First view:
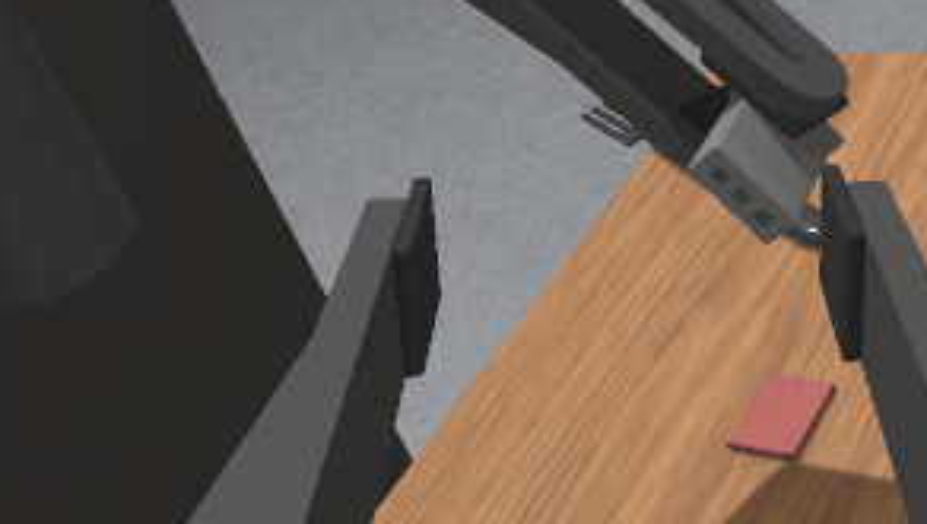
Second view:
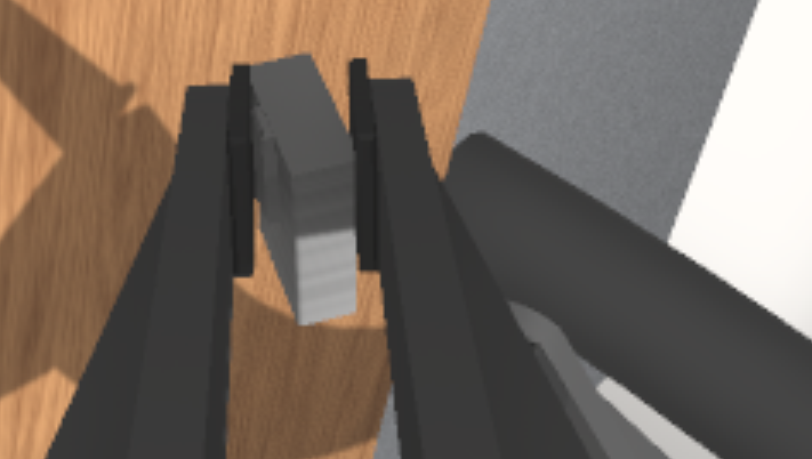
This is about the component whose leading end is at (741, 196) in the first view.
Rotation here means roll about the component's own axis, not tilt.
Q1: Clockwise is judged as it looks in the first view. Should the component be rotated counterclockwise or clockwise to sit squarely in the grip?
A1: Counterclockwise
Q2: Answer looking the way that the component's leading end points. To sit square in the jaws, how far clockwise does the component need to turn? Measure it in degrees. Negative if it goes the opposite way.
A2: 16
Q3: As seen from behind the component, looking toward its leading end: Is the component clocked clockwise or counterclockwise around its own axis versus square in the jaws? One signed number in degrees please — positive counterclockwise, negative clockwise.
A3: 16
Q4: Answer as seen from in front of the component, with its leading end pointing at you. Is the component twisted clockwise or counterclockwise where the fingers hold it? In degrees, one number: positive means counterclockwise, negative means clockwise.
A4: -16
